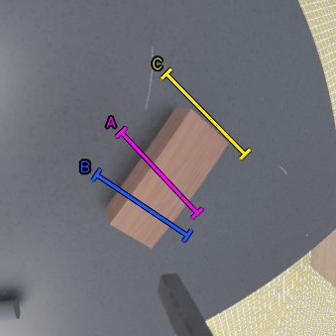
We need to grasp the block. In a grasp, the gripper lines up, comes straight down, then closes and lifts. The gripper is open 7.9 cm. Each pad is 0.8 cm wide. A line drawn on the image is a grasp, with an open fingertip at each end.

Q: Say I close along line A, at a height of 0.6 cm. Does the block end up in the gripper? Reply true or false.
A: true
